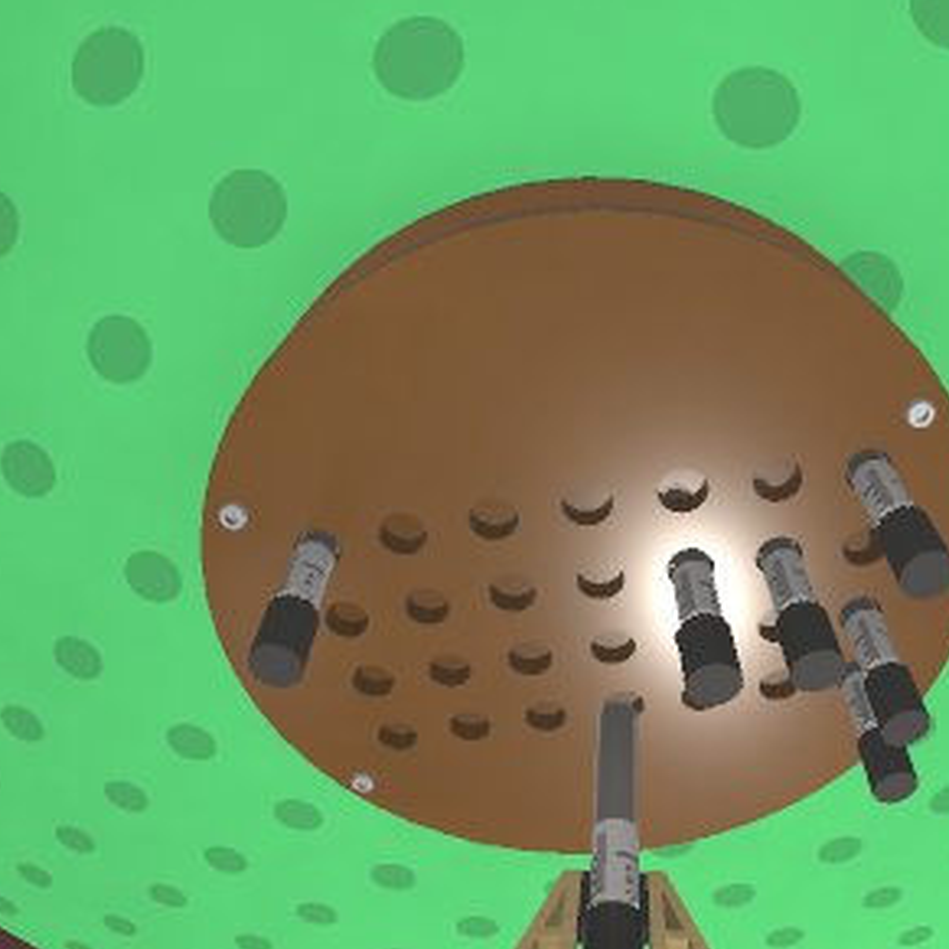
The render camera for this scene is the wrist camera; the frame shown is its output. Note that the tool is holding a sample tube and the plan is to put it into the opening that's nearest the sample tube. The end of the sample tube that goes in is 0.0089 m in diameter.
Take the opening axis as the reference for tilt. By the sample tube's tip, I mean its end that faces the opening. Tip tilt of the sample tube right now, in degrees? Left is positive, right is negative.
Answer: -4°
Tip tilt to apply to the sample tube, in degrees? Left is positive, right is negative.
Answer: +4°
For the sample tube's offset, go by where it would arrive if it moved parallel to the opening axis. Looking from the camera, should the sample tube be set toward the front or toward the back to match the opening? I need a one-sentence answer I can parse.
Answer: It should be set toward the front.
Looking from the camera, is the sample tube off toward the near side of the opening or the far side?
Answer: Far side
